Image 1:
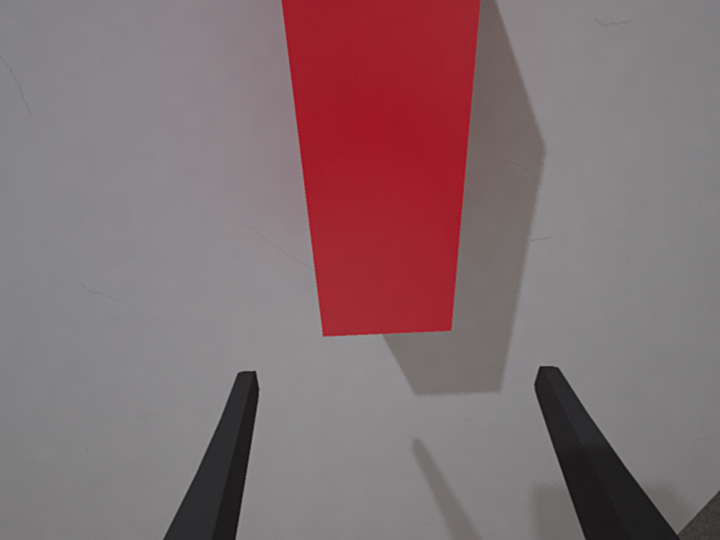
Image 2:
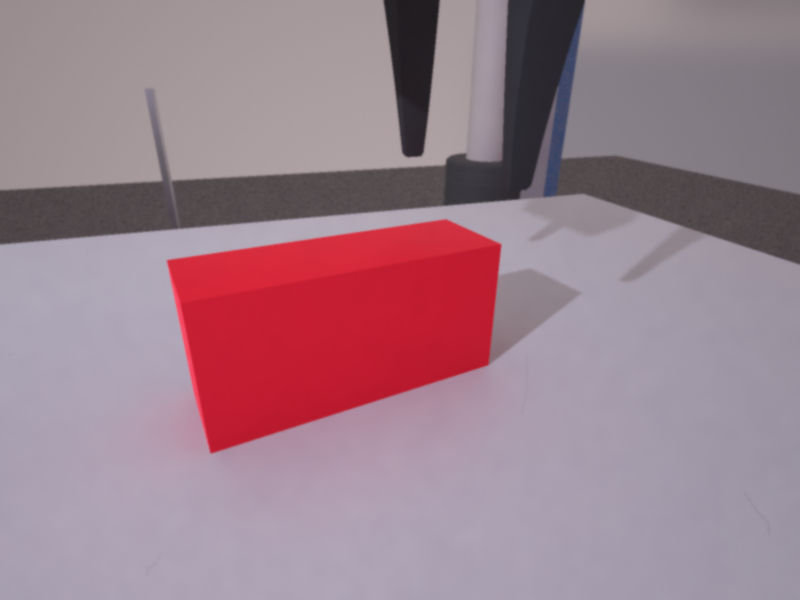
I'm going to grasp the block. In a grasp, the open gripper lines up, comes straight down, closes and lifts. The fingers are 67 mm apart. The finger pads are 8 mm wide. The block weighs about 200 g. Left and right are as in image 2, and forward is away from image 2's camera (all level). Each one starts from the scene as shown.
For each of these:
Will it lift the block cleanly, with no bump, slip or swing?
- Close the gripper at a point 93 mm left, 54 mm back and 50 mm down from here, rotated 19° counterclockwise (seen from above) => No.
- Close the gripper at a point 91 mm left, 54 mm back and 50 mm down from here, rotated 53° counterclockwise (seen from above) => No.
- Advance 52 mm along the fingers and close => Yes.
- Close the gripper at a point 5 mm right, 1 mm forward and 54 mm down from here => Yes.
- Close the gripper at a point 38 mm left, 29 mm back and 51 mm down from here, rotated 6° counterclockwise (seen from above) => Yes.
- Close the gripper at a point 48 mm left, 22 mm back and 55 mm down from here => Yes.
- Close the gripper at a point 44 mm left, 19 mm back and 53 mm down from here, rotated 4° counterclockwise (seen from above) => Yes.
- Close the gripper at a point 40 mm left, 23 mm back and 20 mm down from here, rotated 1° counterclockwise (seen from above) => No.
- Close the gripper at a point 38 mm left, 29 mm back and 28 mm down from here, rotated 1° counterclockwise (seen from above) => Yes.
